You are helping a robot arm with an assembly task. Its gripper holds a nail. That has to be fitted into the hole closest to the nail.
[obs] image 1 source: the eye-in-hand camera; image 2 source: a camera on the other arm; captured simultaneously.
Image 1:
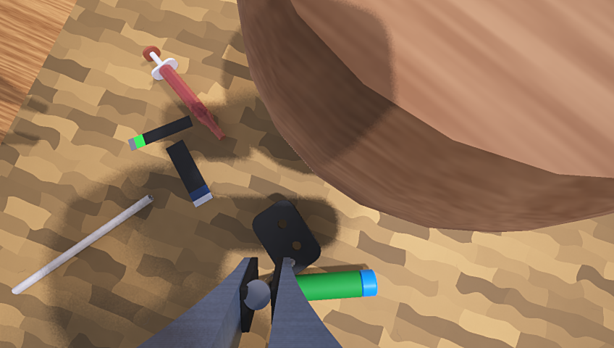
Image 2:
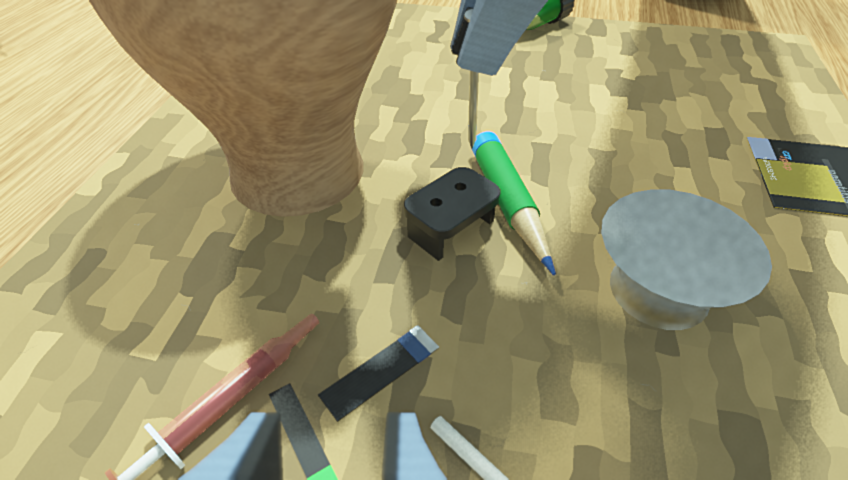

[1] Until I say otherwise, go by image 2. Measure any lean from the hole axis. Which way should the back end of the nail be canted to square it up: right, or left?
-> It should be canted right.
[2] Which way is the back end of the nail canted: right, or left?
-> It's canted left.
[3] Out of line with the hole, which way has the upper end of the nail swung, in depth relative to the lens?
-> Toward the lens
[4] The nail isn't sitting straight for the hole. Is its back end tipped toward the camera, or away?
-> Toward
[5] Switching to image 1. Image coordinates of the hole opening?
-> [296, 246]
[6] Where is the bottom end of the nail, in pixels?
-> [293, 260]
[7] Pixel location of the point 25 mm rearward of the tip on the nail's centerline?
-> [282, 270]
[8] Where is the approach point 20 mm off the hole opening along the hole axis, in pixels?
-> [293, 252]
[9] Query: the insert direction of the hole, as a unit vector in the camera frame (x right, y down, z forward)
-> [0.01, 0.12, 0.99]
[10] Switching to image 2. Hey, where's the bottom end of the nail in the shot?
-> [471, 148]
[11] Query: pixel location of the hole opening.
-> [460, 186]
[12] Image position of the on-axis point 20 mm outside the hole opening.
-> [462, 149]
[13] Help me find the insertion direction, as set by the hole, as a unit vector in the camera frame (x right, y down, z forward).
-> [0.00, 0.69, 0.73]
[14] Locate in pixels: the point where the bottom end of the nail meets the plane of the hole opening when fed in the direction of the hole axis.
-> [469, 185]
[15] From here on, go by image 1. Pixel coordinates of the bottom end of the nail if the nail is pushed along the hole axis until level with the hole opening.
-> [296, 253]
